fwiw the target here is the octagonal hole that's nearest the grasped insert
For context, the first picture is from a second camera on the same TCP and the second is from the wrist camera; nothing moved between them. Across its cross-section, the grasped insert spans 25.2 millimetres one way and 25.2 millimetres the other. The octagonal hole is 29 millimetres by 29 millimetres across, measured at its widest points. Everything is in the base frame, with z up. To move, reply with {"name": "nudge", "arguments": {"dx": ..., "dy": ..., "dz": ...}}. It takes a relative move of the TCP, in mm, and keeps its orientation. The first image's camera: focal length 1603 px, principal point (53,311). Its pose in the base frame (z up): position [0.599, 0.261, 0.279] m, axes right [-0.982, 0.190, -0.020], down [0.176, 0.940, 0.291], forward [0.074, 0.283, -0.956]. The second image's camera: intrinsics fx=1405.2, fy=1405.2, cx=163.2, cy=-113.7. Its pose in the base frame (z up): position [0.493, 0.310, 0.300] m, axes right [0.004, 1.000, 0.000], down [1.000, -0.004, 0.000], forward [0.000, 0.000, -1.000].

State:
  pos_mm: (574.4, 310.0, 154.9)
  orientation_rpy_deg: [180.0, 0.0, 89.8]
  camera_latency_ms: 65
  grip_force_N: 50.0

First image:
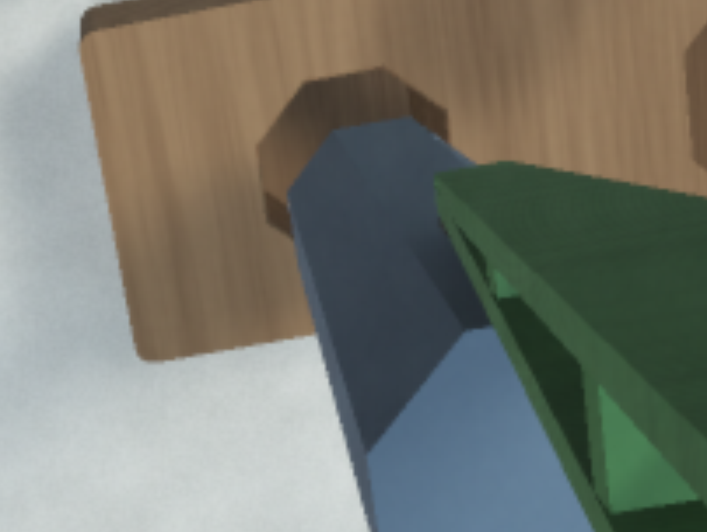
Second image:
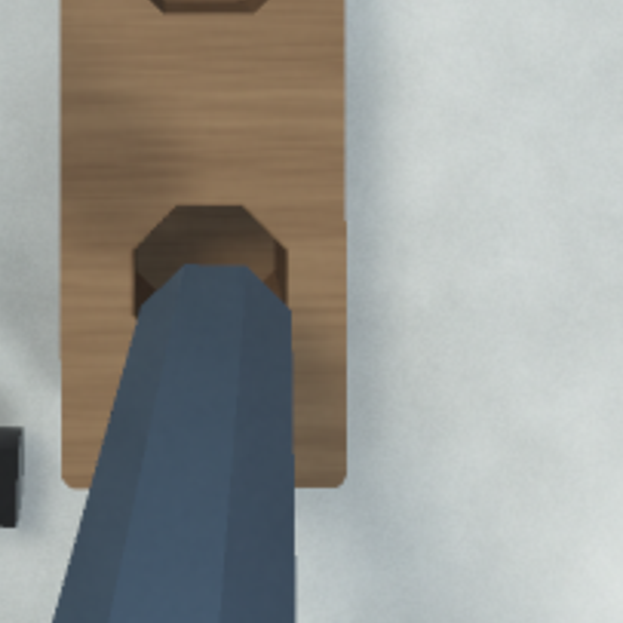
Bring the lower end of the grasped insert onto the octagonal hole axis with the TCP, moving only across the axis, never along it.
{"name": "nudge", "arguments": {"dx": -1.0, "dy": -0.1, "dz": 0.0}}
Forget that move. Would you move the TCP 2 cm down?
{"name": "nudge", "arguments": {"dx": 0.0, "dy": 0.0, "dz": -20.0}}
